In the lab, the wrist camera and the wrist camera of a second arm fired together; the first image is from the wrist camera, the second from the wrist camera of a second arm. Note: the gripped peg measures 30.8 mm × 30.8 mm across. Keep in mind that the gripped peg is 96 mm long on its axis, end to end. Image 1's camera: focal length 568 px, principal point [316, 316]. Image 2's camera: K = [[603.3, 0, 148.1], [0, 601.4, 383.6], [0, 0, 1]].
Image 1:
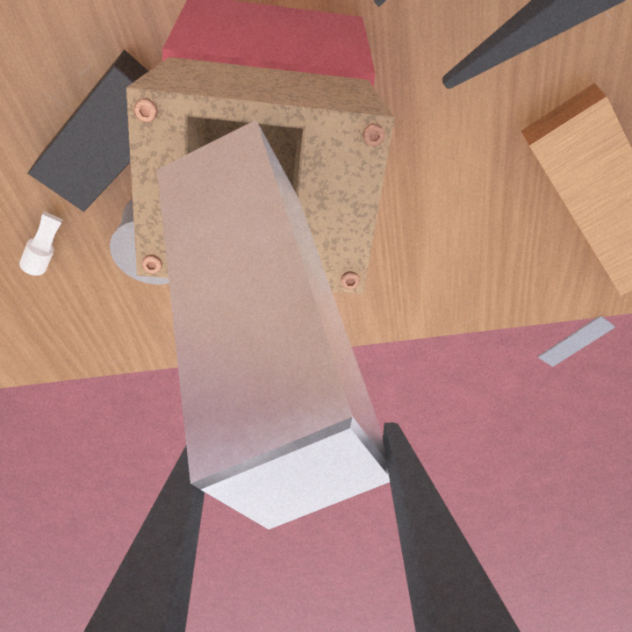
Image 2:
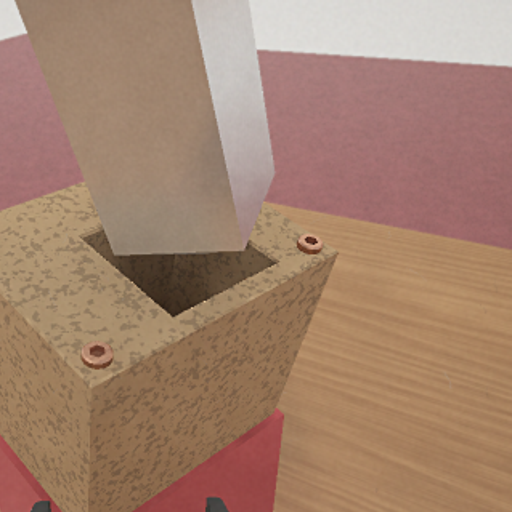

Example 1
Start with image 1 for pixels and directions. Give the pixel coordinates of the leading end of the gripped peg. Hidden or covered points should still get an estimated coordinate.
[231, 182]

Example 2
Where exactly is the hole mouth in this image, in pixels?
[242, 179]

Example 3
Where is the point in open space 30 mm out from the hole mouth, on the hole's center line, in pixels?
[234, 215]

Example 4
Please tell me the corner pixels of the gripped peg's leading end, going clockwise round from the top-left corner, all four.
[162, 168], [253, 122], [293, 195], [212, 234]

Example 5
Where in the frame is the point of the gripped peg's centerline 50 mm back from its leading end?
[261, 307]

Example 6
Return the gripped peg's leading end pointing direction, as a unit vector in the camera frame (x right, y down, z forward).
[-0.24, -0.74, 0.62]

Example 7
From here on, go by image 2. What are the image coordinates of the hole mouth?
[179, 248]

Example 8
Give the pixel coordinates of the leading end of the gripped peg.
[197, 217]

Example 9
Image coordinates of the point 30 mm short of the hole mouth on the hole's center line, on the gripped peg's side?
[197, 130]

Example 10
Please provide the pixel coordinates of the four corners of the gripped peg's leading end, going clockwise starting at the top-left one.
[161, 189], [269, 180], [240, 252], [122, 256]

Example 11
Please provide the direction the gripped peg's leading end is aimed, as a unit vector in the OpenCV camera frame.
[0.28, 0.68, 0.68]

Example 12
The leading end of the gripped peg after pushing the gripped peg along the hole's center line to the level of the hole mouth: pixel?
[191, 247]

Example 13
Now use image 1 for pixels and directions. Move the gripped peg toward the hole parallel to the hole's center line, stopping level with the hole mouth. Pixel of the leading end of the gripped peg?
[233, 173]

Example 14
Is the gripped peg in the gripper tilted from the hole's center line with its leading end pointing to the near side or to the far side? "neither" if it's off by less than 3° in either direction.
Near side

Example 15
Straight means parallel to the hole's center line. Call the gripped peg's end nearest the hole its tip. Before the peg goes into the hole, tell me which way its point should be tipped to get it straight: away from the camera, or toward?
Away

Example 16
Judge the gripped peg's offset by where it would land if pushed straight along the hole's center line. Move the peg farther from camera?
Yes

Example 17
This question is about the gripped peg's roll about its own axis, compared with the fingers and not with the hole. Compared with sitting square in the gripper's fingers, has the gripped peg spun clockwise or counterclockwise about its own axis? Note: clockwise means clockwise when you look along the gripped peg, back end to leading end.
Counterclockwise

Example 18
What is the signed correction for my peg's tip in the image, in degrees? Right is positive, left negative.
17°

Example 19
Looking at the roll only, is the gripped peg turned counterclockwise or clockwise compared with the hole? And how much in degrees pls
Counterclockwise, 30°

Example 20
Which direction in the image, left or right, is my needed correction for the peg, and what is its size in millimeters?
Right, 3.1 mm

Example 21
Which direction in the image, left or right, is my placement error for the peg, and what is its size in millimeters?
Left, 3.1 mm

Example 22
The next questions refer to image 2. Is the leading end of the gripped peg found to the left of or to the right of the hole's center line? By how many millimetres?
Right, 3.0 mm

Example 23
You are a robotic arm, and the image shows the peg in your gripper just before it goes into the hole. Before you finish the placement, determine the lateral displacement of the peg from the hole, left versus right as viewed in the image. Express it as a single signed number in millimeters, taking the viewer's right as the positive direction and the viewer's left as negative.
+3.0 mm

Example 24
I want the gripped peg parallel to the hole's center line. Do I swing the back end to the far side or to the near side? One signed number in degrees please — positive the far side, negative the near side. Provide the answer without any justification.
-1

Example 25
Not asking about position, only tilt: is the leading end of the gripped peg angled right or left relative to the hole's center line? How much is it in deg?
Right, 22°

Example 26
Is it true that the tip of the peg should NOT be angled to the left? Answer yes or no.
no
